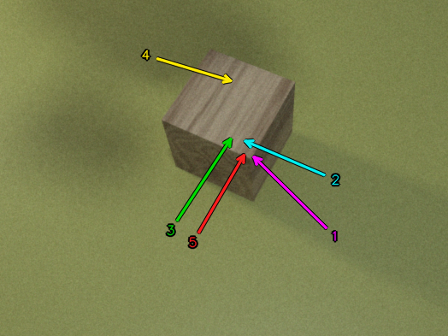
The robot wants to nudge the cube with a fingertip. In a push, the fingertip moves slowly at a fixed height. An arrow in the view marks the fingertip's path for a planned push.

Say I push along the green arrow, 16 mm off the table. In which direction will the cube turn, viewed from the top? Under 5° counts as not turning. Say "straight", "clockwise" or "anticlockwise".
straight
